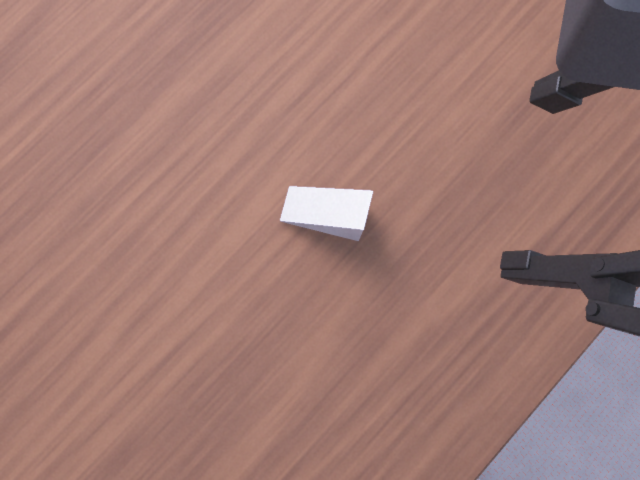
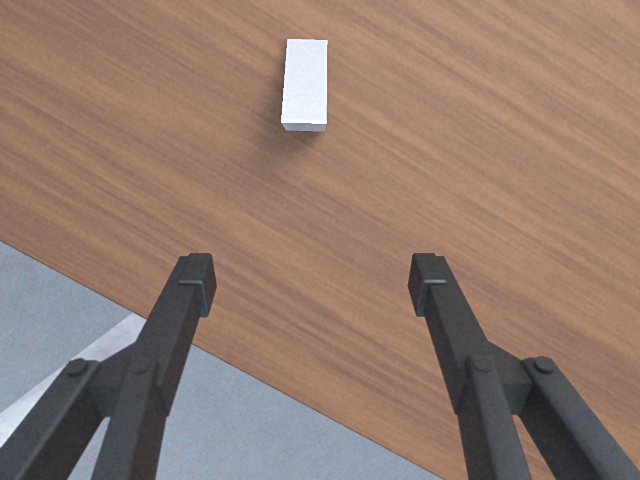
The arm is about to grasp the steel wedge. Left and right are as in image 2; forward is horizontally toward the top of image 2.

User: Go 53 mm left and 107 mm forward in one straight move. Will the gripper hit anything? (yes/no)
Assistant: no
